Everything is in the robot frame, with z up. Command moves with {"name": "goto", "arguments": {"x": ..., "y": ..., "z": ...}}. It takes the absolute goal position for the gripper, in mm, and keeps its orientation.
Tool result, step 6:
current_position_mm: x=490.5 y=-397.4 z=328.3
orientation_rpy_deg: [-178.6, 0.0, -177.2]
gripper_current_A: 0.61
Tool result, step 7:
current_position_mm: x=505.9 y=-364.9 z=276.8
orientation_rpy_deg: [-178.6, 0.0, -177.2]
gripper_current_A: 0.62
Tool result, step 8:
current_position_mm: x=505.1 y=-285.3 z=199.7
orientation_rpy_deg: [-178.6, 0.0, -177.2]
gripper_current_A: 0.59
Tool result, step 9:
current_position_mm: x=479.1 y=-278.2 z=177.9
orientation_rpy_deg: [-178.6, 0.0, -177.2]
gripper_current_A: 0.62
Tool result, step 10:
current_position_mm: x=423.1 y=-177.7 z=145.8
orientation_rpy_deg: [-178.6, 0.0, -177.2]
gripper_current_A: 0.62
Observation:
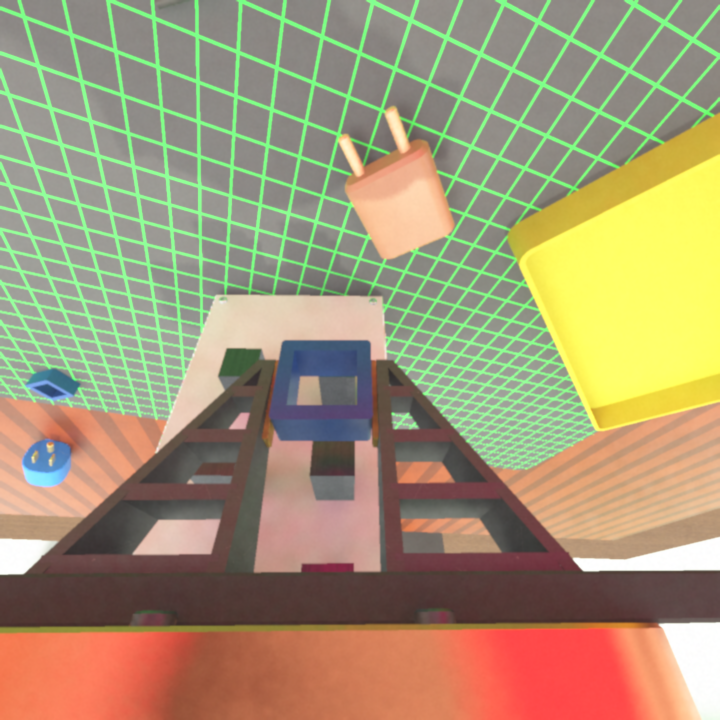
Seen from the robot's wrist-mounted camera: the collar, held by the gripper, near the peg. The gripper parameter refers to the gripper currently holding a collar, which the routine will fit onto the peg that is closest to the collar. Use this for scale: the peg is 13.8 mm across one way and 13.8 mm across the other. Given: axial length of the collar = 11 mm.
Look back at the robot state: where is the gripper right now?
x=423.1 y=-177.7 z=145.8
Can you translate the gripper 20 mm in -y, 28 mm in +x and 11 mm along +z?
{"name": "goto", "arguments": {"x": 451.1, "y": -197.7, "z": 156.8}}
